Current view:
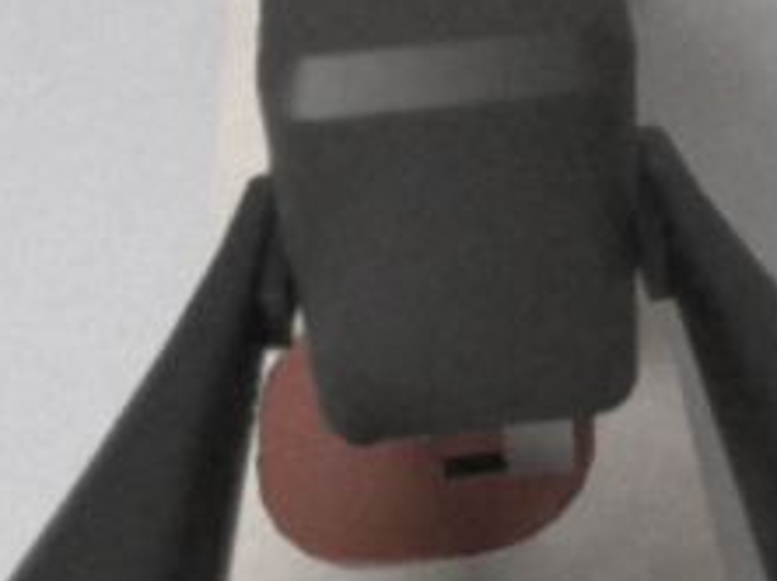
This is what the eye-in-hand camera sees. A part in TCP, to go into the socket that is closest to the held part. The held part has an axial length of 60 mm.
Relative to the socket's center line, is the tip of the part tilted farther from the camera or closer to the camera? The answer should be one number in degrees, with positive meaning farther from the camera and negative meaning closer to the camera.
1
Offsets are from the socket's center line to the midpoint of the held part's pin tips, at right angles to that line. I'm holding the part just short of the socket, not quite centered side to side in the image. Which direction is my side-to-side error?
Rightward.
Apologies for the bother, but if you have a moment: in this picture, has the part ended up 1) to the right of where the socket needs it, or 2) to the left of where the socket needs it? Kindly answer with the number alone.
1
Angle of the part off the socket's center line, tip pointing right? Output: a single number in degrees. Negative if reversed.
-1
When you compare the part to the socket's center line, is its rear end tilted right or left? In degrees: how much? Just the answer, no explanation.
1° right
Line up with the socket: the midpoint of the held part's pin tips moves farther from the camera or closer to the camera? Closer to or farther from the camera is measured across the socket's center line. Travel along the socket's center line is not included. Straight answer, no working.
farther
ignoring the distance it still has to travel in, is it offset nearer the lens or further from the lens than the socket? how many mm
nearer the lens, 3 mm
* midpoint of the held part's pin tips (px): (481, 417)
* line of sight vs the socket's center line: 37°
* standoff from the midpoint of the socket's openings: 1 mm
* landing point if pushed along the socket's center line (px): (483, 426)
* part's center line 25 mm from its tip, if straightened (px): (457, 243)
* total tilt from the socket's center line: 2°
